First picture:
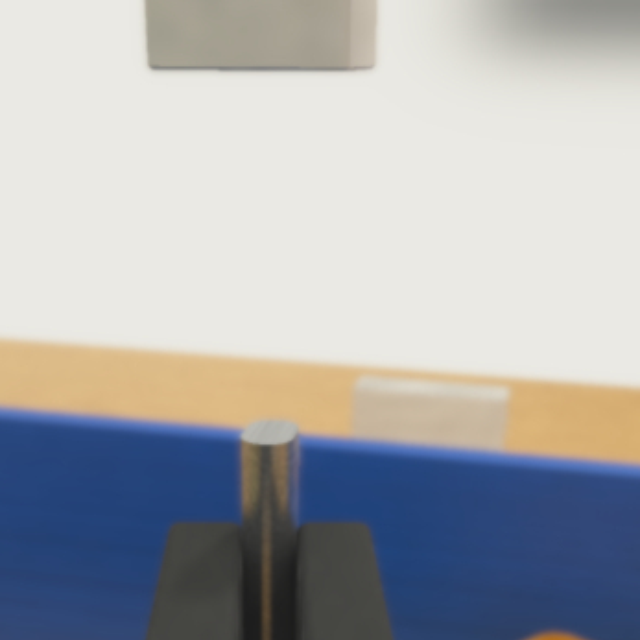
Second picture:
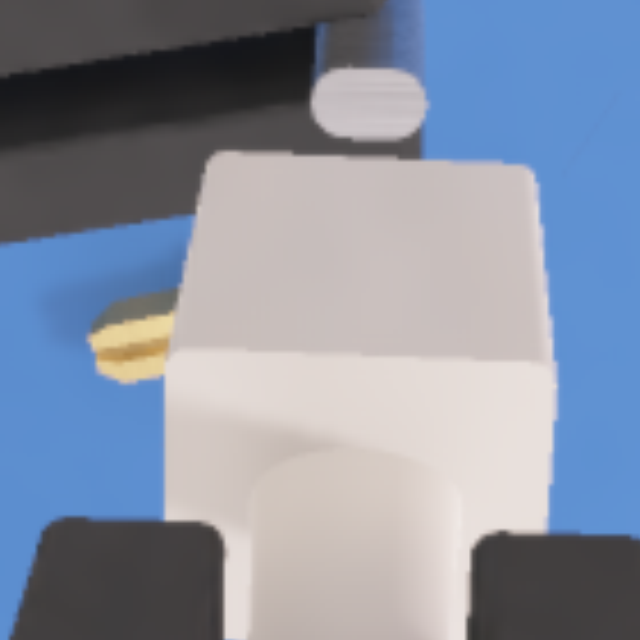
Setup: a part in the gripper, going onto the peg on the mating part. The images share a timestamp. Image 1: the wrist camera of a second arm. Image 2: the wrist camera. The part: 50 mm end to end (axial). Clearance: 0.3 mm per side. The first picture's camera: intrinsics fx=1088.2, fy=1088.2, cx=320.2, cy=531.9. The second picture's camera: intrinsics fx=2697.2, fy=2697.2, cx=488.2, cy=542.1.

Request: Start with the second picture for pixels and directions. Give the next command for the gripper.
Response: It's lined up and straight, so guide it straight on.

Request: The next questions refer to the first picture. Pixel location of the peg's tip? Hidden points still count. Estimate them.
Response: x=270, y=431

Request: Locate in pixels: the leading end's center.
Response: x=270, y=70

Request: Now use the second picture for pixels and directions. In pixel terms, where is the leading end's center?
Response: x=367, y=285

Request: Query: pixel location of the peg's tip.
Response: x=369, y=103

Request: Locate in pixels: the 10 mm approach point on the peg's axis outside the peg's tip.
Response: x=367, y=168

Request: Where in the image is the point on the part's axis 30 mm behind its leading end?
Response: x=352, y=591

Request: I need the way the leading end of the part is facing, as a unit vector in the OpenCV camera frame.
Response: [-0.02, -0.47, 0.88]

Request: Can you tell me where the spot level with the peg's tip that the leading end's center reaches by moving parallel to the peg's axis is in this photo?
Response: x=372, y=101

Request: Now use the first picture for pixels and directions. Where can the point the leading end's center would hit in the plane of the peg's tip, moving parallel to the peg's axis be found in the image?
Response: x=269, y=430

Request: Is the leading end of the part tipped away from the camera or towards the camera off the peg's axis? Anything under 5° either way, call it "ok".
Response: ok
